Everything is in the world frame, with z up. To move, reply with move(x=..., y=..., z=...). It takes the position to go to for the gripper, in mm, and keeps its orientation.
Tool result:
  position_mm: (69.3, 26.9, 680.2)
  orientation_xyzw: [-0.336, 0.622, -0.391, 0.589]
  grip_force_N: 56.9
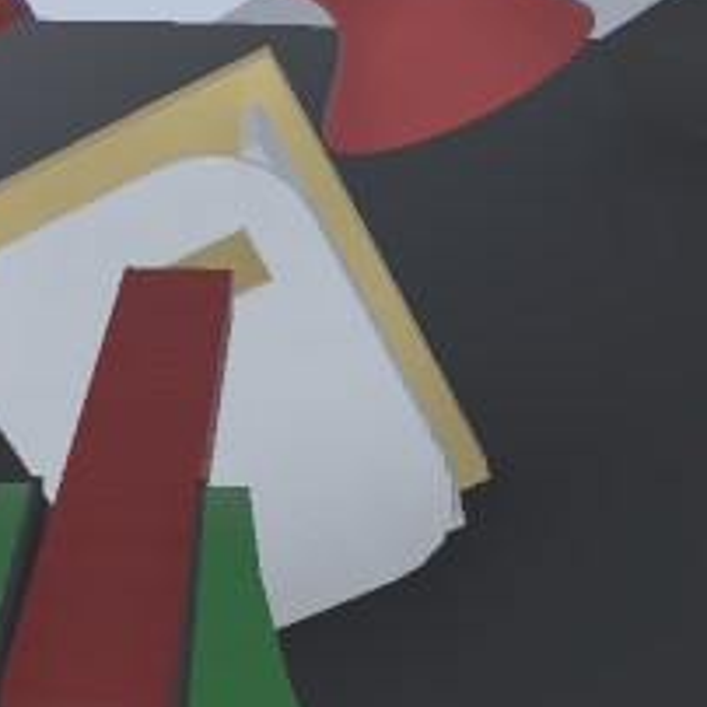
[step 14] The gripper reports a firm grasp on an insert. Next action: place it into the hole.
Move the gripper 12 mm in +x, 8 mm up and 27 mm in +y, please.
move(x=81.3, y=53.9, z=688.2)
